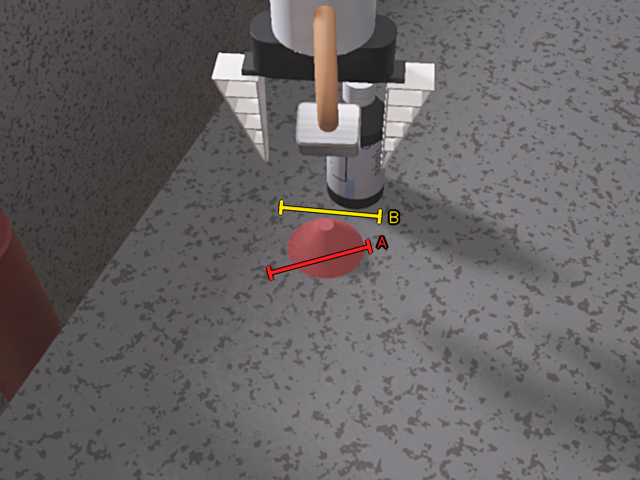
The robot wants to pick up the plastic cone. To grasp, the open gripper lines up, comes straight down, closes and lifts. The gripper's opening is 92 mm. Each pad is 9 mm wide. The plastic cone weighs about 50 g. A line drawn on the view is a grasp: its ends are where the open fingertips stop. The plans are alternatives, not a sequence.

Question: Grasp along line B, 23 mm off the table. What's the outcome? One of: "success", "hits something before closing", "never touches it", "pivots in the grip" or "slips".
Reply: never touches it

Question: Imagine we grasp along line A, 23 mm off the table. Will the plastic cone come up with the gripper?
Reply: No
